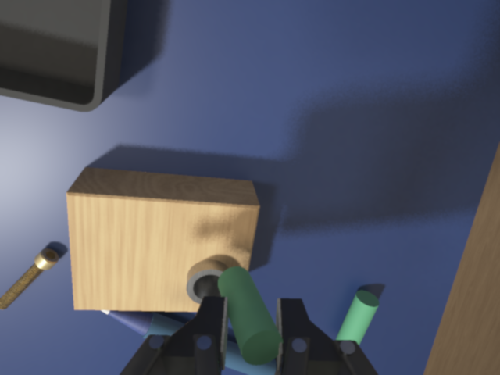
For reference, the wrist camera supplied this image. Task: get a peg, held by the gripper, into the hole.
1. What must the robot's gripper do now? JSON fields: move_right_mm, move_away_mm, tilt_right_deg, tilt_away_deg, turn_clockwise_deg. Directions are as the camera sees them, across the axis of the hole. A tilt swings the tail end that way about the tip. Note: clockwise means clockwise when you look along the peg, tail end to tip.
{"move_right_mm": -10.7, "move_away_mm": 10.2, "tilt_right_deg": -9, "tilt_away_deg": 4, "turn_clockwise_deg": 0}
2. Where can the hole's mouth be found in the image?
(209, 287)
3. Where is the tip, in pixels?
(234, 281)
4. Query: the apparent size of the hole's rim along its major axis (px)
33
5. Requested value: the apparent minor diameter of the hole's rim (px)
26
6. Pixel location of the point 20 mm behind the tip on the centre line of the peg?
(247, 312)
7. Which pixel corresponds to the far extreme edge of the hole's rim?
(211, 300)
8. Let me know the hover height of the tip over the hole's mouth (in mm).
9
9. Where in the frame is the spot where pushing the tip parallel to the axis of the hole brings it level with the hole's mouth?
(232, 266)
